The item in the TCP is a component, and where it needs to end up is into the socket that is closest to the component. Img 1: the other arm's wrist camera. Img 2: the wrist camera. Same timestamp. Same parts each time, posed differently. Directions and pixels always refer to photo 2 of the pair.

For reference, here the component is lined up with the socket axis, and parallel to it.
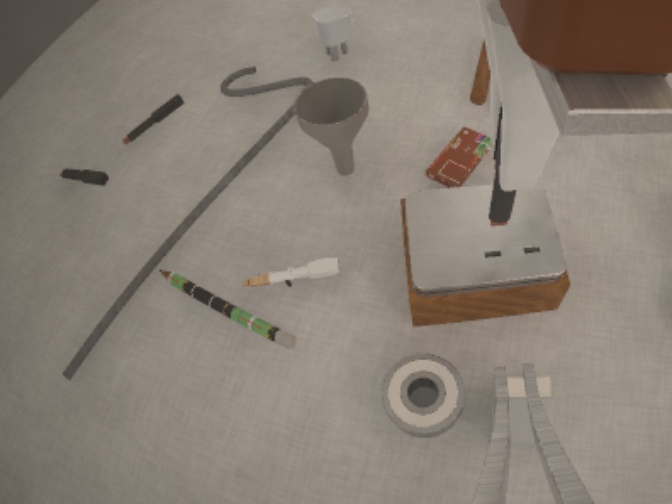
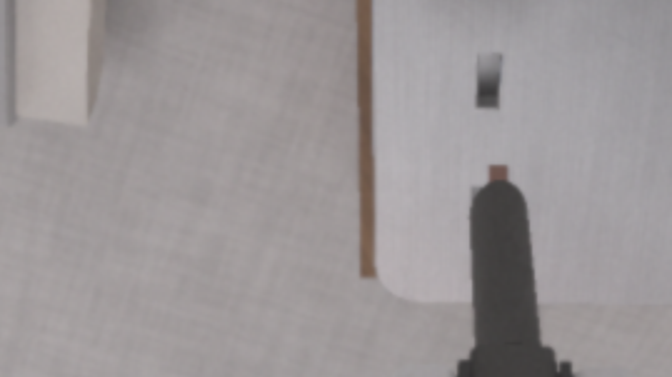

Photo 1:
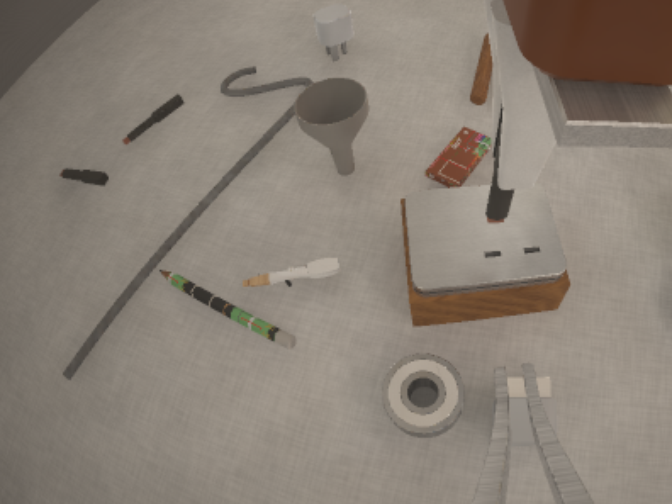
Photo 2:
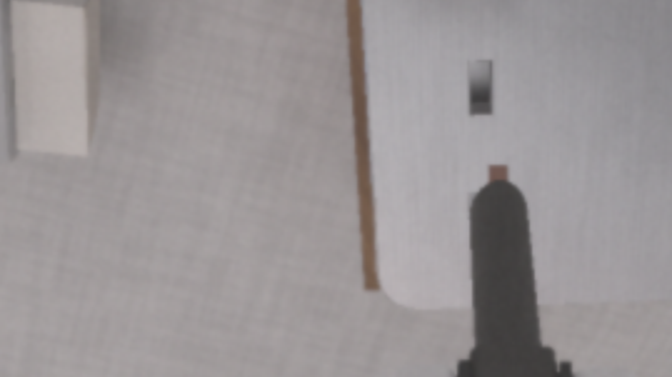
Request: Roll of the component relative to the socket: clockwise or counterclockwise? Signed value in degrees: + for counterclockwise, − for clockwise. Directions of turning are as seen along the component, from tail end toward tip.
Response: -2
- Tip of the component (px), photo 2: x=496, y=190
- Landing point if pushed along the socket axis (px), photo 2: x=480, y=77

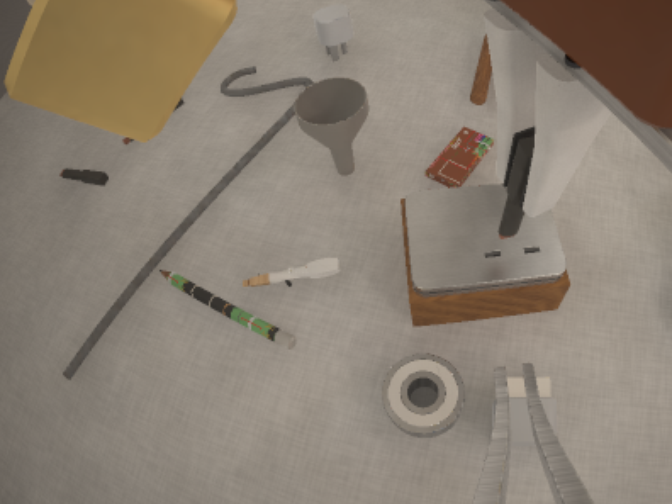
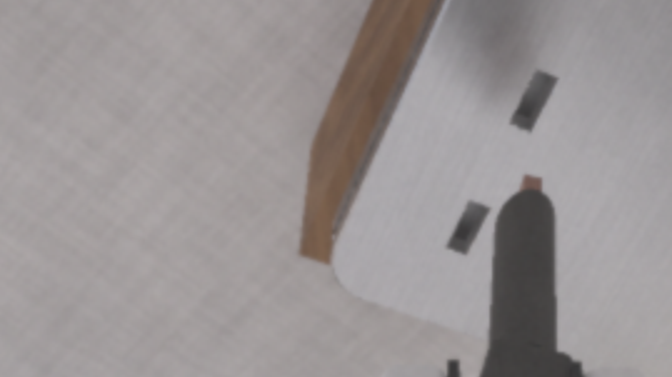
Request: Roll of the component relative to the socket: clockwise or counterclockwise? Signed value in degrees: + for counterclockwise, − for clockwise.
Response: 10
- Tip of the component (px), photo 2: x=525, y=200
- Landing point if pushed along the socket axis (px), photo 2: x=517, y=137
